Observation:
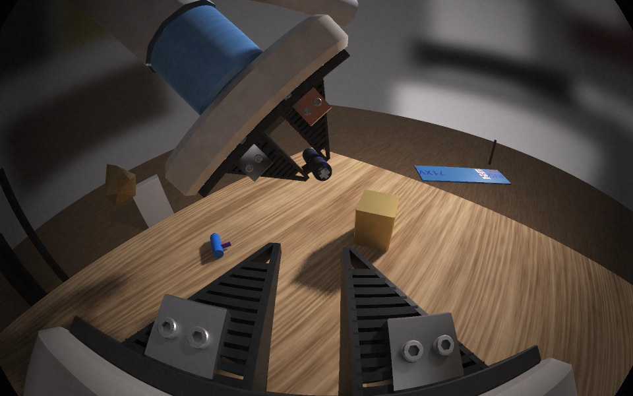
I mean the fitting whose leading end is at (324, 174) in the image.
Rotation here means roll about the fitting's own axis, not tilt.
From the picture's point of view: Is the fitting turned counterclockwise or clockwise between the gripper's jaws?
clockwise
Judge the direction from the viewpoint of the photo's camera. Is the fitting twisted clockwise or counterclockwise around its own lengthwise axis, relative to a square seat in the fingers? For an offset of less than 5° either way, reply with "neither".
clockwise
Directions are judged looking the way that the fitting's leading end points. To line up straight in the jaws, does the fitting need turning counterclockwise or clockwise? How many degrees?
clockwise, 9°
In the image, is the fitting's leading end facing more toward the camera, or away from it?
toward
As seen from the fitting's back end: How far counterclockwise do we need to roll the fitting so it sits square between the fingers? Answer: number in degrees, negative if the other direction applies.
-9
